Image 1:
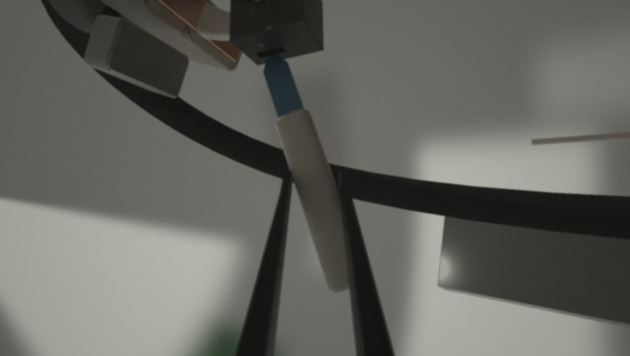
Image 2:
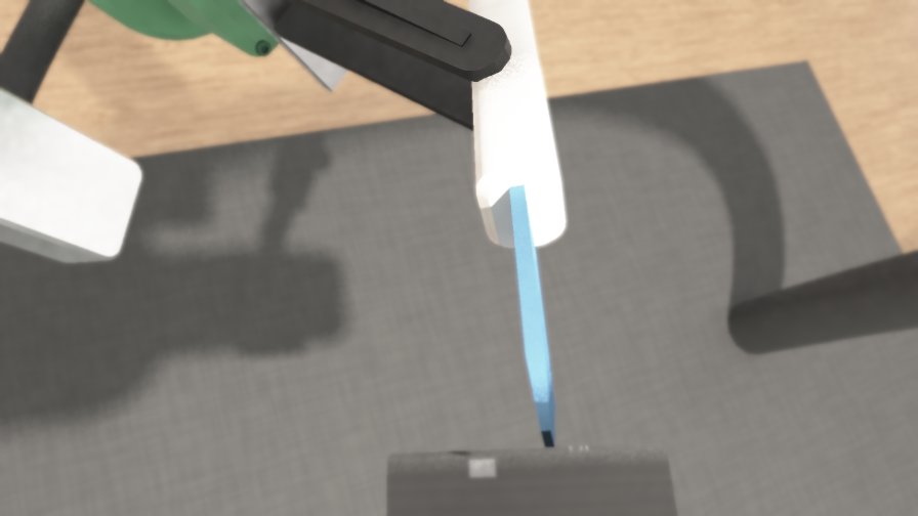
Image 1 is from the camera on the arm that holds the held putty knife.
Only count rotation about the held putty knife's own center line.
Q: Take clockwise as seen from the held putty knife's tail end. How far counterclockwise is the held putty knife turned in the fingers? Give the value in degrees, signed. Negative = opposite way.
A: +11
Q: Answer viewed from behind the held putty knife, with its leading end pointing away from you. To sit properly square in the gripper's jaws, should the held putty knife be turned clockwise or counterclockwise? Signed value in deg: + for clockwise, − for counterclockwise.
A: +11
